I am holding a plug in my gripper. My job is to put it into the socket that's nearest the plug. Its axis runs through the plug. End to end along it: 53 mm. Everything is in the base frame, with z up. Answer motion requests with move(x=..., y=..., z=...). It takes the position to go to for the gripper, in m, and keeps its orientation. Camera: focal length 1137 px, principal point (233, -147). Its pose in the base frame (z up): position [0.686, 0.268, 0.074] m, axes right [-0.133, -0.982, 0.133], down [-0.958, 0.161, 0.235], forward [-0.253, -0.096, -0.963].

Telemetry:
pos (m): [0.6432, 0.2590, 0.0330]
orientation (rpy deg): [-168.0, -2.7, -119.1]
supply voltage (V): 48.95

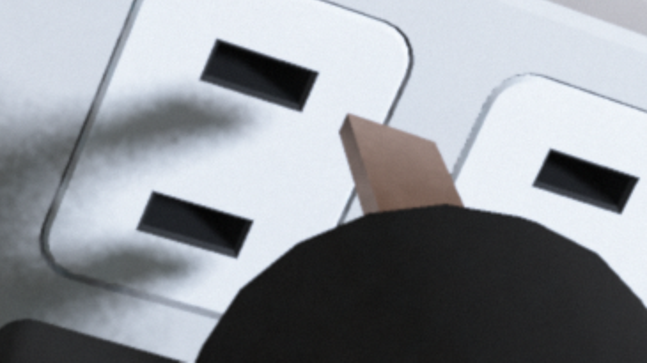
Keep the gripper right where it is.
move(x=0.6432, y=0.2590, z=0.0330)
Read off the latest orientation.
[-168.0, -2.7, -119.1]
